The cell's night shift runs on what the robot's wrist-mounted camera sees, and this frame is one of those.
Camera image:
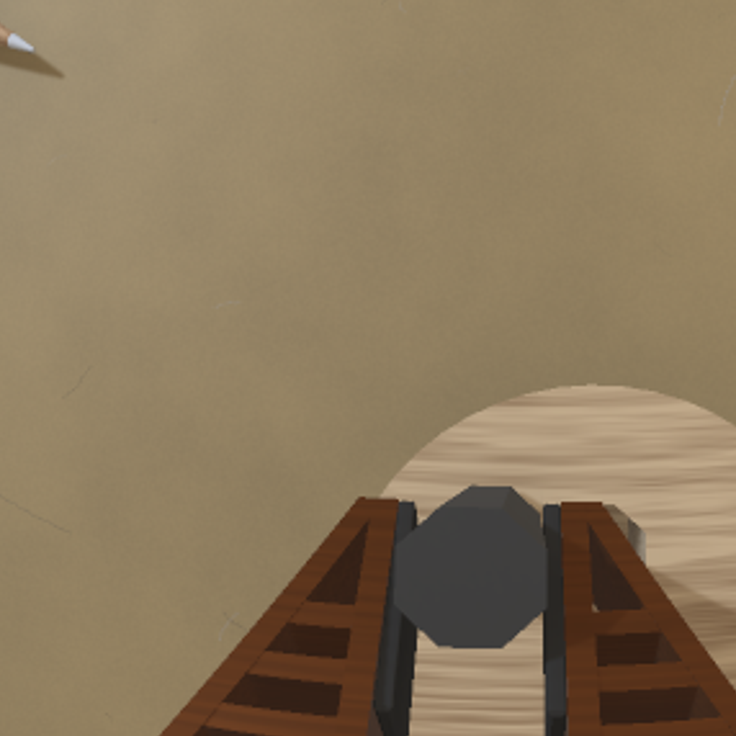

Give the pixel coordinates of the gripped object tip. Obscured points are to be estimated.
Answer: (490, 532)
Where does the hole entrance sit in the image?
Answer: (593, 555)
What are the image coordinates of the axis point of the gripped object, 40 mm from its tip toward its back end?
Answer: (473, 571)
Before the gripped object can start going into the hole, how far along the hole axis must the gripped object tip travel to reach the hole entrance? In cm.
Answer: Can't tell exactly when looking along the axis: roughly 0.00 to 0.90 cm. A look from the side would settle it.
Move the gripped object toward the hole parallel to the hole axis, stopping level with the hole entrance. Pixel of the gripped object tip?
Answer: (491, 530)
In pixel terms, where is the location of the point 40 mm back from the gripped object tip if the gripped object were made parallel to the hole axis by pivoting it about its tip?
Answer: (475, 588)
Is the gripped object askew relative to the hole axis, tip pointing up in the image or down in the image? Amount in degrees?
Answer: Down, 2°
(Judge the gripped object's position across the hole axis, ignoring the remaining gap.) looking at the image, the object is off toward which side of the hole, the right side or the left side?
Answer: the left side
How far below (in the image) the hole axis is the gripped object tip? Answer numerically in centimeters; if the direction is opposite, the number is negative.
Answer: -0.36
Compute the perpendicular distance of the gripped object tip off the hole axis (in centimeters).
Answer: 1.41 cm
